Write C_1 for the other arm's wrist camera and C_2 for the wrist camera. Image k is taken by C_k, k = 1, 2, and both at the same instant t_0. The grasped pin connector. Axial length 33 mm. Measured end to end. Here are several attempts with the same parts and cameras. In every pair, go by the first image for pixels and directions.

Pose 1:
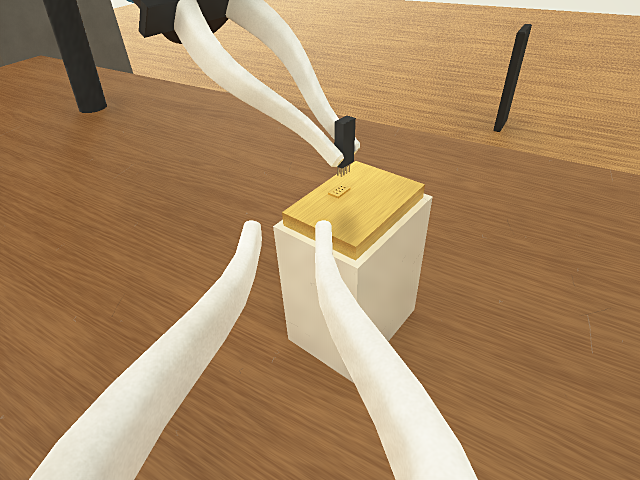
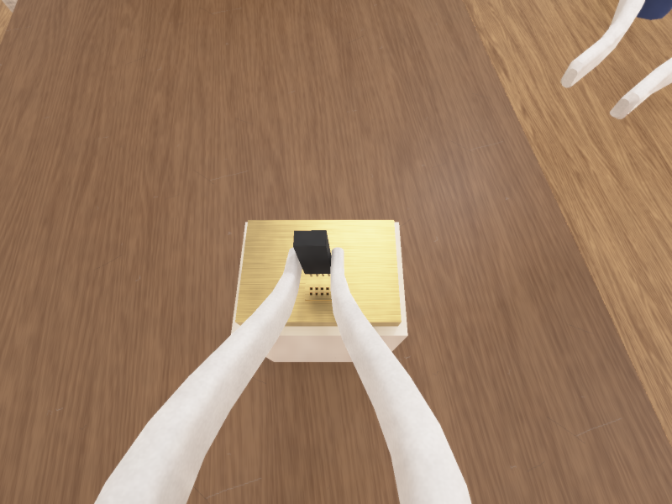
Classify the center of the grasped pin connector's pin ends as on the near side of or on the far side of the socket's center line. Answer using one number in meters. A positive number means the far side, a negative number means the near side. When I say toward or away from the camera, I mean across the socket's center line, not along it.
-0.003

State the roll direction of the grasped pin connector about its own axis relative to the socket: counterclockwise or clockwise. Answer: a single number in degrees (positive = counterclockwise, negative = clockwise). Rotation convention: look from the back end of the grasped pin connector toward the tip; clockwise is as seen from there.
0

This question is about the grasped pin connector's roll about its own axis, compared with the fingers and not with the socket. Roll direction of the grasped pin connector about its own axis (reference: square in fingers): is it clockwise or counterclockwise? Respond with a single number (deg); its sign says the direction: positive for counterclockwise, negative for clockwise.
0

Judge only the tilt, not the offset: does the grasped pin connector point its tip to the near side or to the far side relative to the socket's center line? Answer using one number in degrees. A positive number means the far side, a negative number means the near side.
-2

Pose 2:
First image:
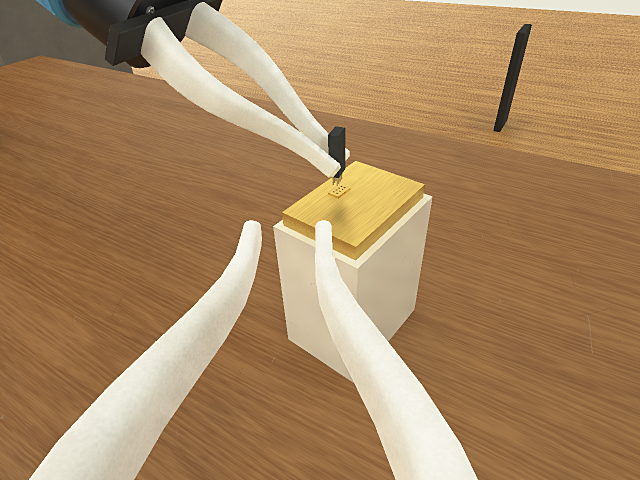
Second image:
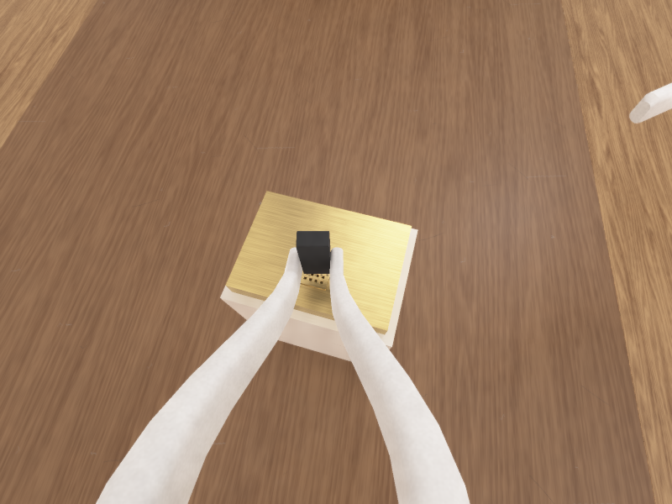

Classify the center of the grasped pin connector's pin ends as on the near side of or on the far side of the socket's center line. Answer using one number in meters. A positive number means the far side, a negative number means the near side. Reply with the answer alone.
-0.002

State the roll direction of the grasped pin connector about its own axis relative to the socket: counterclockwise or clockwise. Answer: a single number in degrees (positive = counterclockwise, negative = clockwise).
16

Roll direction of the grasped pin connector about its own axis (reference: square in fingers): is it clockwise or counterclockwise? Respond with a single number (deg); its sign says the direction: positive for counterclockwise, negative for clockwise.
0

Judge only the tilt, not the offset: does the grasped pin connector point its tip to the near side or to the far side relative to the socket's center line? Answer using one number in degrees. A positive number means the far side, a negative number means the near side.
0

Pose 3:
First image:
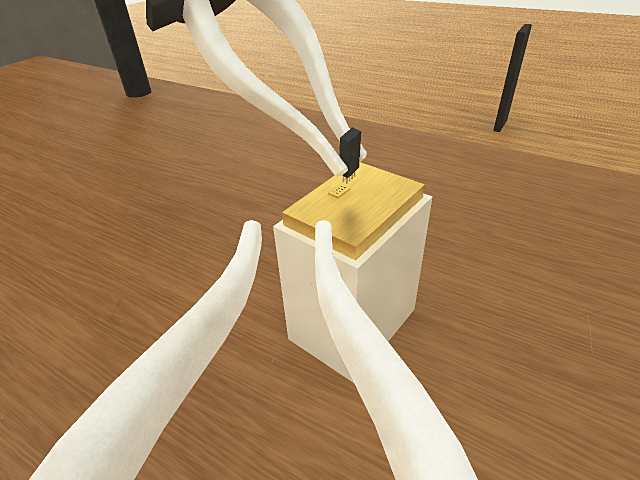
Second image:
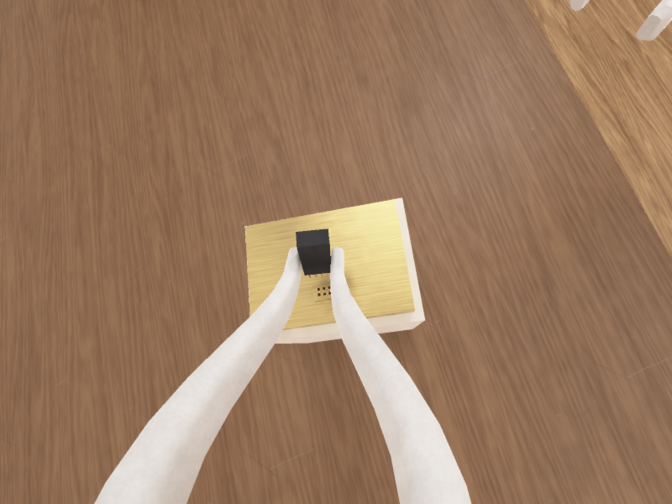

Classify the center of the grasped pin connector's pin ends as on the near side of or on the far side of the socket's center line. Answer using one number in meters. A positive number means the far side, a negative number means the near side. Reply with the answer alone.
-0.003

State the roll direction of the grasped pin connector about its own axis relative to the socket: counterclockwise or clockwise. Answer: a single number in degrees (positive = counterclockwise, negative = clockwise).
0

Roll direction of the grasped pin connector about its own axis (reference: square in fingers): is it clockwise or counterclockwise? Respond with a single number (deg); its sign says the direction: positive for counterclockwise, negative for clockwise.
6

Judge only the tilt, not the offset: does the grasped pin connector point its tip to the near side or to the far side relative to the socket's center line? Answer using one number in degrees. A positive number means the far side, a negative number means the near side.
13

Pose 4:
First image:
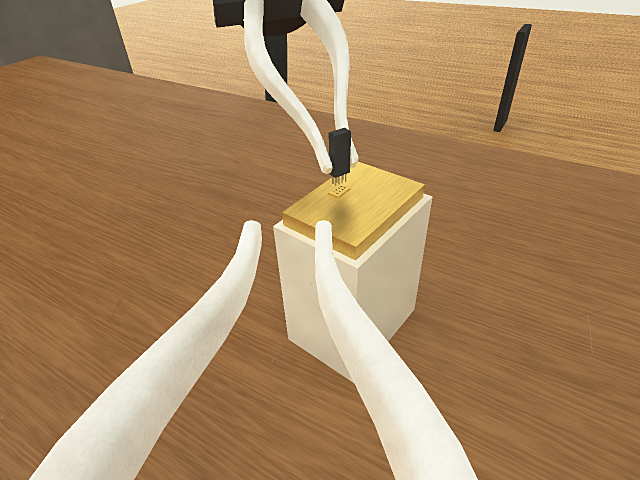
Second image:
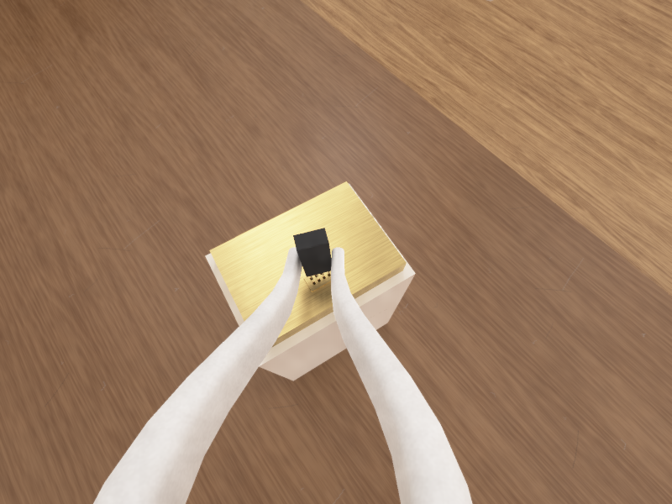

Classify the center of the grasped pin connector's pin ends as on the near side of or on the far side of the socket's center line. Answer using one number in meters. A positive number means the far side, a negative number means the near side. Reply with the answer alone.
0.000

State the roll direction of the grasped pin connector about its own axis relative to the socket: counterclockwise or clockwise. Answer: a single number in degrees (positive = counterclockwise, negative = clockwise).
-16

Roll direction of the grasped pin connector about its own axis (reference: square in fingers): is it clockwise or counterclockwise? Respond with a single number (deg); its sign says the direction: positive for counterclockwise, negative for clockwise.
15

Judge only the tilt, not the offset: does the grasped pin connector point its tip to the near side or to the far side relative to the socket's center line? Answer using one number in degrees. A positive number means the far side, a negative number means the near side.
-1

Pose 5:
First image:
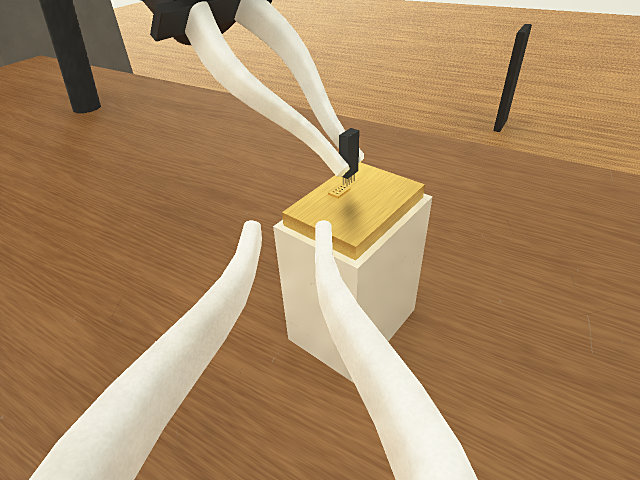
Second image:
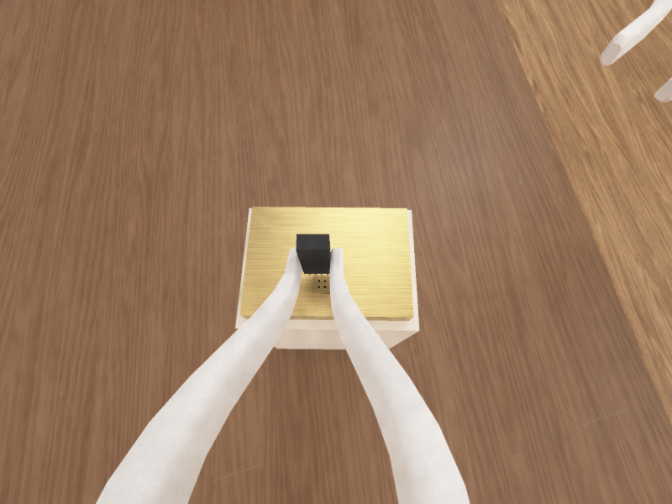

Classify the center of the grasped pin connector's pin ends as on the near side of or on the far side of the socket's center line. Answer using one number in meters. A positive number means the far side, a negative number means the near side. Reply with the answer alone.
0.001

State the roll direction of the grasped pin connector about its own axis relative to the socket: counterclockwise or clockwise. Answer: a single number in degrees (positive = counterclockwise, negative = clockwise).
1

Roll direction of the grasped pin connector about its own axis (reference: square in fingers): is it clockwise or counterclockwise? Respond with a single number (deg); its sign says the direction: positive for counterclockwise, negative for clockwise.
0

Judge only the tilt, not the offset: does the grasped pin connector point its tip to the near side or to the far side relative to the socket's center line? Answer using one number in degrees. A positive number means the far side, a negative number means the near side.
0
